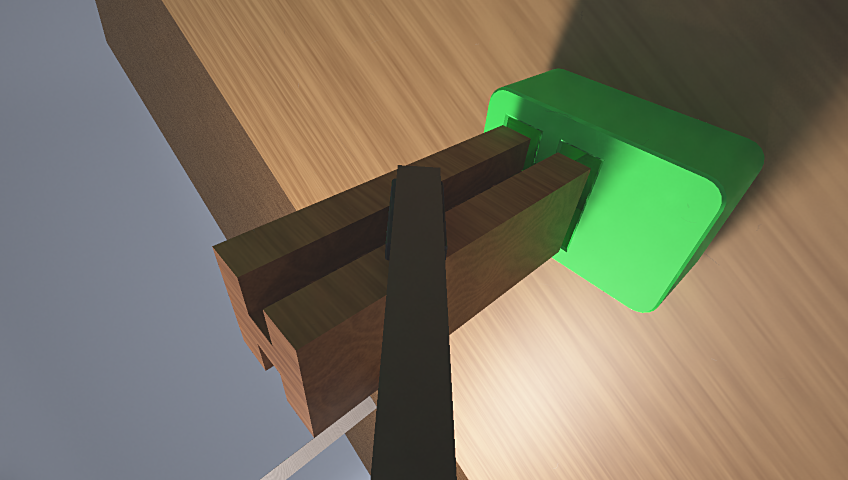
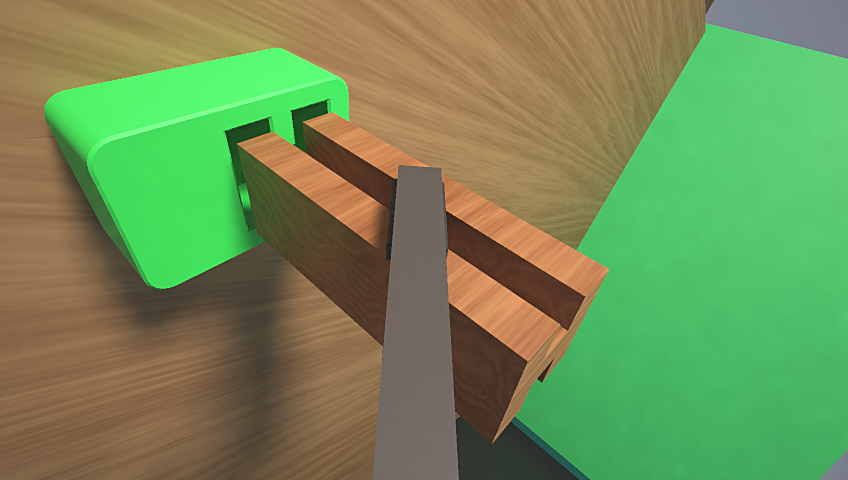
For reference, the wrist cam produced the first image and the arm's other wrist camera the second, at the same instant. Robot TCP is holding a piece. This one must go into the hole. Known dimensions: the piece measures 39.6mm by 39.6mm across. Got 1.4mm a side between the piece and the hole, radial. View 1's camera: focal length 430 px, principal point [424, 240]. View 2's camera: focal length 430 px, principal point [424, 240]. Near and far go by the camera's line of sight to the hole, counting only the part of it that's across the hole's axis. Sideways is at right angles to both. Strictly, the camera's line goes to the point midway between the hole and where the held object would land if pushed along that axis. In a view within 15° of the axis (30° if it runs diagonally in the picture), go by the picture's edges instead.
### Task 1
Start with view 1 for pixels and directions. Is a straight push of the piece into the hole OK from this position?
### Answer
Yes. It's lined up and straight, so slide it straight in.
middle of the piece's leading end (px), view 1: [531, 189]
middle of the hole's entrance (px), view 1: [536, 184]
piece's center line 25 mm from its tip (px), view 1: [491, 212]
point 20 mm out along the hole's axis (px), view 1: [506, 201]
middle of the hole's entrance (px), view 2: [288, 165]
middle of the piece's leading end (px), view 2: [294, 173]
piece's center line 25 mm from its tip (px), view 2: [335, 202]
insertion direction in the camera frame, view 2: [-0.73, -0.50, 0.47]
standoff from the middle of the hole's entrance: 0.0055 m
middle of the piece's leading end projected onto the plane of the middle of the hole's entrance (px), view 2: [286, 167]
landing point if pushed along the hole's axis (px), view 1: [539, 184]
